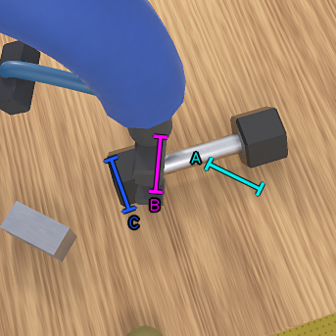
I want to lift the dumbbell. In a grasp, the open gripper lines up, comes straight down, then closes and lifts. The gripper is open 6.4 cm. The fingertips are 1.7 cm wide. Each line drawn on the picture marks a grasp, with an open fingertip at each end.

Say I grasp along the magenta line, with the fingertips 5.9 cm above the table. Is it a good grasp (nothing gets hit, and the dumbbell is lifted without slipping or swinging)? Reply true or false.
false
